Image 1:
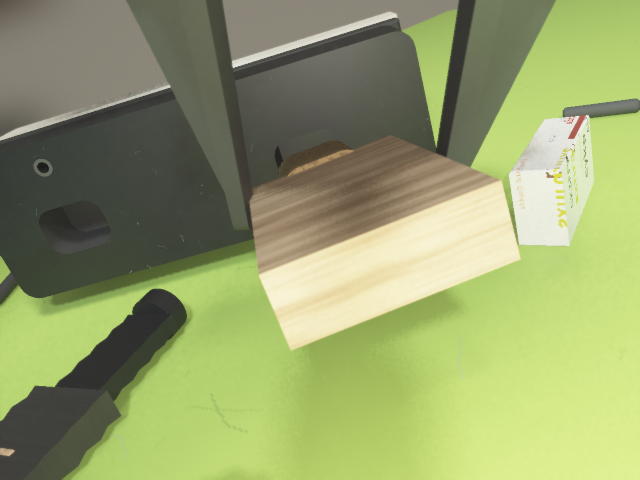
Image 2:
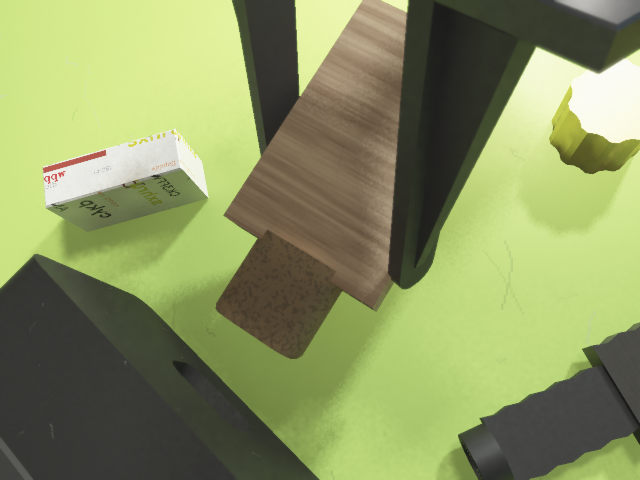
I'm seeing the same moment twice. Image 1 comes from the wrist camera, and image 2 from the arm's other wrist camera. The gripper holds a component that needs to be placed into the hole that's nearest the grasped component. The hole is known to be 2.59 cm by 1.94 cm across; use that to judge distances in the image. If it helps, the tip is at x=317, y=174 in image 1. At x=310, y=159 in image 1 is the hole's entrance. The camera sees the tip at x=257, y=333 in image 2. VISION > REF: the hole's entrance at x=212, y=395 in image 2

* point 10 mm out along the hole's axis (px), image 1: x=311, y=167

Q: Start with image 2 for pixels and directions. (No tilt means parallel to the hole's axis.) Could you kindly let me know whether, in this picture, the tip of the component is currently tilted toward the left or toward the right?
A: The tip is tilted toward the right.

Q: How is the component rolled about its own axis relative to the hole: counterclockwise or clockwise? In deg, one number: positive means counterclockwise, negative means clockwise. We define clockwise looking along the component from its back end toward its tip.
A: 3
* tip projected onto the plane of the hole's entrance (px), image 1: x=316, y=157
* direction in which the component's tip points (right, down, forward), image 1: [-0.15, -0.29, 0.94]
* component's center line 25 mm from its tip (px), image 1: x=330, y=188
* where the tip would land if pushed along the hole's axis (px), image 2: x=206, y=389
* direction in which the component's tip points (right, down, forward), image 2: [-0.53, 0.84, -0.08]

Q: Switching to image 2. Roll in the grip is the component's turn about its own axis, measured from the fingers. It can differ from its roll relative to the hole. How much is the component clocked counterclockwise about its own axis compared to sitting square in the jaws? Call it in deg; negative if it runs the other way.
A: 19
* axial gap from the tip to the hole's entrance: 19.3 mm
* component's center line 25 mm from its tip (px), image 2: x=307, y=254
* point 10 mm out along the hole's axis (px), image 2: x=238, y=366

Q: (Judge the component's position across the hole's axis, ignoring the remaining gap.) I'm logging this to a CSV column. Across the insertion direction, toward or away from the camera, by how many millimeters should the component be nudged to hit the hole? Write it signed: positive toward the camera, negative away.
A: 0.6

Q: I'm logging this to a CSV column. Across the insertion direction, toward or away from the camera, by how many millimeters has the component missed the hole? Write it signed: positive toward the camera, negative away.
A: -0.6

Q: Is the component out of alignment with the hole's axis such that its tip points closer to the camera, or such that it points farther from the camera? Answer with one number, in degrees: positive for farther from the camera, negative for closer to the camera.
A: 3

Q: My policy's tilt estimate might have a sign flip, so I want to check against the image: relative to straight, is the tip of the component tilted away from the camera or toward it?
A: The tip is tilted away from the camera.
